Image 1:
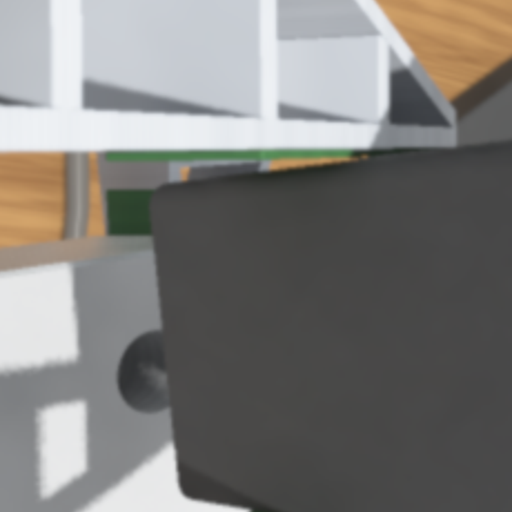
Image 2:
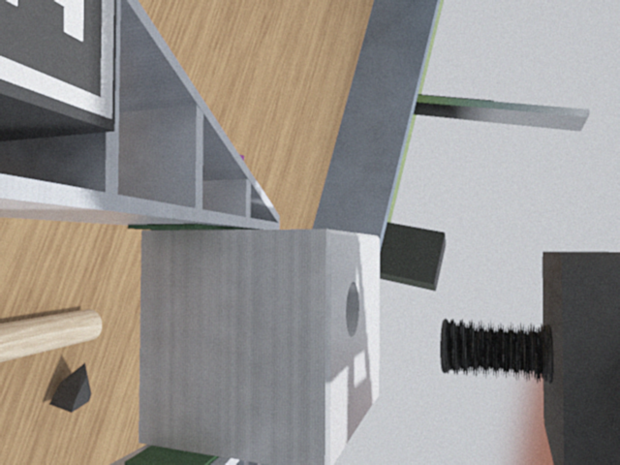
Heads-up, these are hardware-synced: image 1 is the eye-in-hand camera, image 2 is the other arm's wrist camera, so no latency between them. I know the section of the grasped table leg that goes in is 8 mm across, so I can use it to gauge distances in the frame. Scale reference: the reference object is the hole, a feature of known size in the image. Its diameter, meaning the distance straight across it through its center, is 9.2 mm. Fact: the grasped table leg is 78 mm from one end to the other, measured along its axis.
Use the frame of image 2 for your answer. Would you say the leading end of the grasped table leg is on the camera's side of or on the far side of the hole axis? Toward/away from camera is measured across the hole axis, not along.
camera's side

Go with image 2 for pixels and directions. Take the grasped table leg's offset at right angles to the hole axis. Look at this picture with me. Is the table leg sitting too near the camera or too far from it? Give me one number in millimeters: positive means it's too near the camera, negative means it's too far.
+6.9 mm

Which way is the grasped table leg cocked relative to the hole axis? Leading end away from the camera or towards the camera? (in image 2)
away

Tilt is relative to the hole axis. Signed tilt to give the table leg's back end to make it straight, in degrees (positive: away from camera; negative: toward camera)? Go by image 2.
+3.0°

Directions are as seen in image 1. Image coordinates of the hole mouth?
x=154, y=371

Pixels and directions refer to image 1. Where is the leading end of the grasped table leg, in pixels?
x=203, y=316

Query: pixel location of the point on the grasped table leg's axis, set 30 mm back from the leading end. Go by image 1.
x=416, y=317

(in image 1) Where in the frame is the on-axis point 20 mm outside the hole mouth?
x=268, y=388

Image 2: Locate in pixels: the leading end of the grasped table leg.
x=443, y=345

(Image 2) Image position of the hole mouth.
x=352, y=309

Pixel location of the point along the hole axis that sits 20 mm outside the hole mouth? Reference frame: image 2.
x=479, y=315

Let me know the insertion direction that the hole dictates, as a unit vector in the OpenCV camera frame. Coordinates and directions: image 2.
[-0.95, 0.00, 0.33]

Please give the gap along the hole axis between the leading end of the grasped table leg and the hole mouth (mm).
15.1 mm

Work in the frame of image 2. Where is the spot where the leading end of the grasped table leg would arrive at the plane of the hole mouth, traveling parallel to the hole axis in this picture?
x=340, y=338

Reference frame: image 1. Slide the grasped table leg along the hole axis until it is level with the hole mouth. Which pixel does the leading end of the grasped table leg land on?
x=121, y=309

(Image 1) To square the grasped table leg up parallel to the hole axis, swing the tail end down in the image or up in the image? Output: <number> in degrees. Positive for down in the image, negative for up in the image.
2.9

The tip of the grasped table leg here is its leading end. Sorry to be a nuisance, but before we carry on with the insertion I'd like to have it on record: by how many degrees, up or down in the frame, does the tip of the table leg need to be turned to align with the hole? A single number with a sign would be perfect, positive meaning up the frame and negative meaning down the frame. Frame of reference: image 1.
+2.9°
